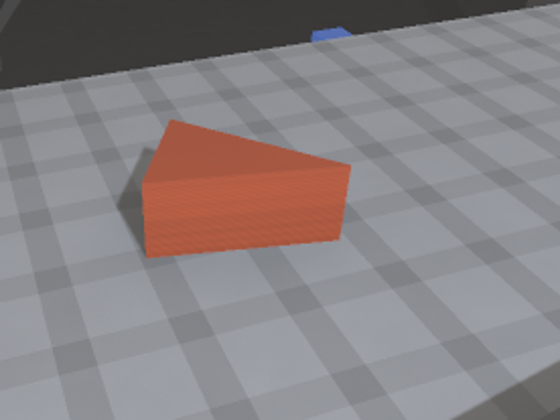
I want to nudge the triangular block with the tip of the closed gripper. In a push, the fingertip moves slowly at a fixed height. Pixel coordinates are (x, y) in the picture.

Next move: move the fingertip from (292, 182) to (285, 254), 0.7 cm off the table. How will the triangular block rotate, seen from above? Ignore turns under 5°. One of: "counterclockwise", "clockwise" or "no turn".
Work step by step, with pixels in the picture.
In the picture, it goes mostly down.
The center of mass is at (218, 192). Projected to the push's height, it's at (218, 215).
The push's line passes right of the center of mass.
Pushing down, right of the center of mass, turns it clockwise.
Answer: clockwise
